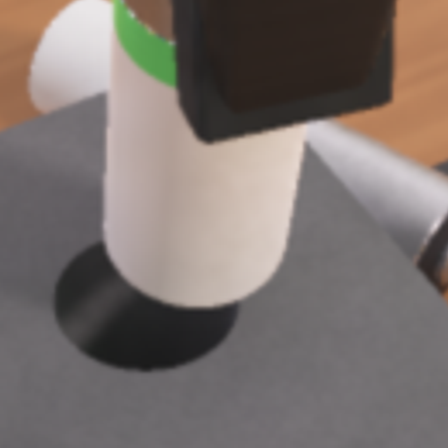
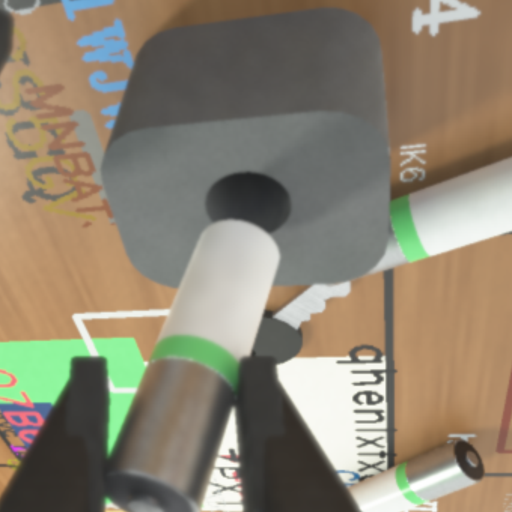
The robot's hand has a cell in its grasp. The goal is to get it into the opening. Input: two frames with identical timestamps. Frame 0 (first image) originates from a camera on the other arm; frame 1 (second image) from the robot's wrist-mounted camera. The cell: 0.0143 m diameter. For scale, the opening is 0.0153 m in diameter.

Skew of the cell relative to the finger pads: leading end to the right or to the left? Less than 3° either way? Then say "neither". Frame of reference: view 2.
right
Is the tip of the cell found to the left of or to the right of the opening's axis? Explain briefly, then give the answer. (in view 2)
Leading end at (239, 250), opening at (247, 205)
Gap along the axis ≈ 7.4 mm
Pushed straight in, it lands at (242, 221)
Its miss has a component of 3.5 px to the left
Scale that way ≈ 5.61 px/mm
Offset = 3.5 / 5.61 = 0.6 mm
=> left
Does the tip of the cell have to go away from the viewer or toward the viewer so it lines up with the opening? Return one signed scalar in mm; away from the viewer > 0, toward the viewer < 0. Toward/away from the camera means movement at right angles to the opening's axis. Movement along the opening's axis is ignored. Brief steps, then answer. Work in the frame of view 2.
View 2: leading end at (239, 250), opening at (247, 205)
View 1: leading end at (194, 232), opening at (146, 299)
Let g be the gap along the axis, d the offset away from view 2's camera, and s the offset to the right in view 2
s ≈ -0.6 mm
In view 2 it looks 7.7 mm out along the axis: 0.65 g + 0.76 d = 7.7
In view 1 it looks 3.9 mm across the axis (right is positive): 0.96 d - 0.27 s = 3.9
Solving: g = 7.3 mm, d = 3.9 mm
=> -3.9
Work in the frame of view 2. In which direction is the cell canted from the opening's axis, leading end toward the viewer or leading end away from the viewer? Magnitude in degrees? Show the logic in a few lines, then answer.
If it were straight, the cell would be seen about 44° from end-on
It's seen about 45° from end-on
Its tail end leans 45 - 44 = 1° away from the viewer, so its leading end points toward the viewer
=> toward, 1°
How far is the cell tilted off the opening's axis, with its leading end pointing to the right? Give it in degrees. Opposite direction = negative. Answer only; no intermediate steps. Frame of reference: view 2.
10
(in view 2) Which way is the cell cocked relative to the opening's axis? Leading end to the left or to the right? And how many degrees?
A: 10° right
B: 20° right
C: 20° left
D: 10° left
A
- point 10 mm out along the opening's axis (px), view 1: (144, 214)
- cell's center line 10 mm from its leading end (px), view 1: (202, 157)
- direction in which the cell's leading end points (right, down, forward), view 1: [0.03, 0.53, 0.85]
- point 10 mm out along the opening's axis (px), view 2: (243, 245)
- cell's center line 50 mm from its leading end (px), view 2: (147, 501)
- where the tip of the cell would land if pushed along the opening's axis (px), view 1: (193, 294)
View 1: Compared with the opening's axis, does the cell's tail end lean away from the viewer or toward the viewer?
toward
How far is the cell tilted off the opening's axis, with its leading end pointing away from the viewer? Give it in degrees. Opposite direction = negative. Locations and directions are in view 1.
9
